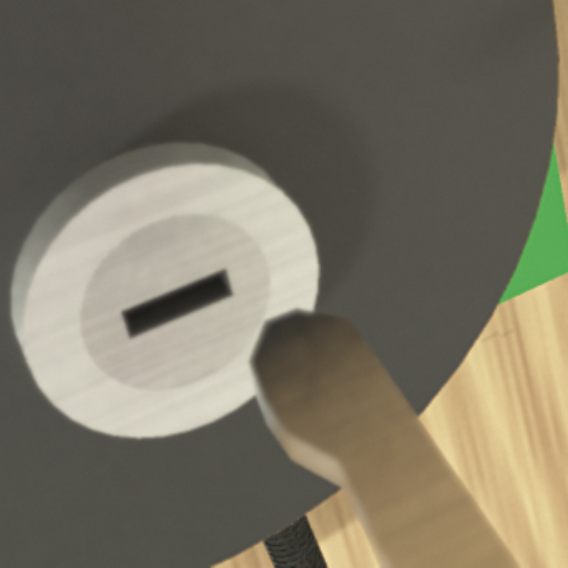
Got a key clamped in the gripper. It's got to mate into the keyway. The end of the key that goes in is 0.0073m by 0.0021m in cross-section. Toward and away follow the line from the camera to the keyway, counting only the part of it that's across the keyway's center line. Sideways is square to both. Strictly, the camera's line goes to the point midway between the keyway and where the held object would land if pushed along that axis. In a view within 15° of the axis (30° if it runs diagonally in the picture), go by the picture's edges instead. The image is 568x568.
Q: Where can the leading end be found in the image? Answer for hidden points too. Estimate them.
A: (282, 326)

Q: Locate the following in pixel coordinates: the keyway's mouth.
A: (178, 302)

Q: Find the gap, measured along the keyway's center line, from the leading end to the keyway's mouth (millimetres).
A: 9.5 mm

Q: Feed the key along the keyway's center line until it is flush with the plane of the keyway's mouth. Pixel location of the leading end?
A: (237, 265)

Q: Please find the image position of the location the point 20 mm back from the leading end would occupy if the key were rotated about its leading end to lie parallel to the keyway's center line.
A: (407, 495)

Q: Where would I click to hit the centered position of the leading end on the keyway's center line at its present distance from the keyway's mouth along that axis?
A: (219, 368)

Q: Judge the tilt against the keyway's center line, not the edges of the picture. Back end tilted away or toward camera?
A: away

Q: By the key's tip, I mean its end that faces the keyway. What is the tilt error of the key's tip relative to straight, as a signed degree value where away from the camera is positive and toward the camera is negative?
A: -9°

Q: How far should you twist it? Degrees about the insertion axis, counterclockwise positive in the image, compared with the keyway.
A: +2

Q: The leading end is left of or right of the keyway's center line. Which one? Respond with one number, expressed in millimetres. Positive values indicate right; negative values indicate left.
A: 4.7

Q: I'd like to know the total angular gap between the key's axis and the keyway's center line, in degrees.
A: 9°
